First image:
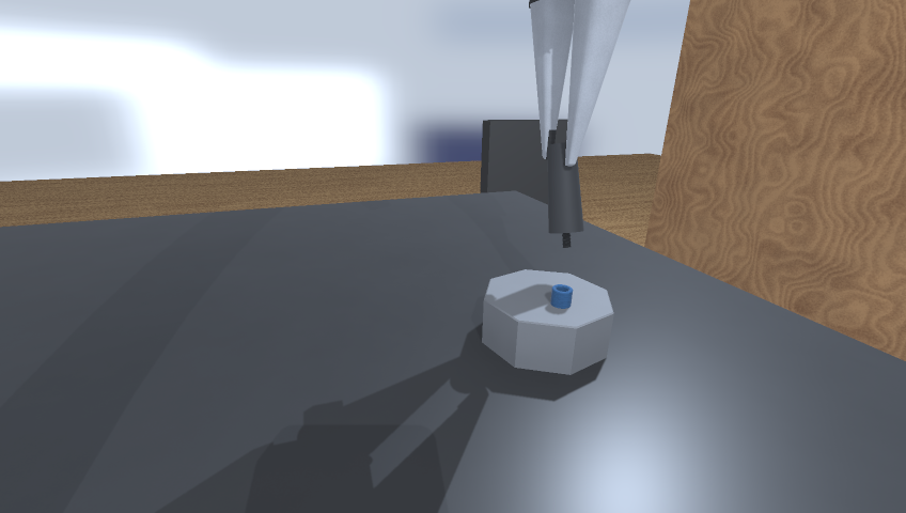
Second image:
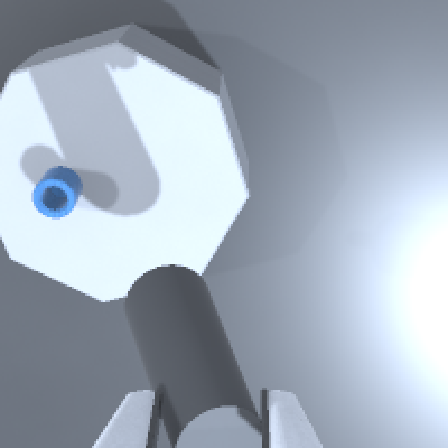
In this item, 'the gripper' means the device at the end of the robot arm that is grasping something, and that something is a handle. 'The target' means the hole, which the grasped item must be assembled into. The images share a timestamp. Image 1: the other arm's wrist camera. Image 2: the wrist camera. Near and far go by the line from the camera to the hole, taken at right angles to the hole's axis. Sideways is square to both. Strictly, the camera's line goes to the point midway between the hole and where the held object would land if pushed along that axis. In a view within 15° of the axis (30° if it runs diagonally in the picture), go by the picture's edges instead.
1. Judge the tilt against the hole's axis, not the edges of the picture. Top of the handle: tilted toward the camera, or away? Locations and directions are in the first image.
Away
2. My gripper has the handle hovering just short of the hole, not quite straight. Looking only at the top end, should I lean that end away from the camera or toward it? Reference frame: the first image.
Toward the camera.
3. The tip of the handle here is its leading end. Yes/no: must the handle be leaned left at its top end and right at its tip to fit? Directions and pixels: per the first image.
no
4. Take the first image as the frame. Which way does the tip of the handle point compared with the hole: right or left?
Right
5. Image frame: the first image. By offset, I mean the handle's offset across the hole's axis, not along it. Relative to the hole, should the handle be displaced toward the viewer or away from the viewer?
Toward the viewer
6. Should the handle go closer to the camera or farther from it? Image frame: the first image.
Closer
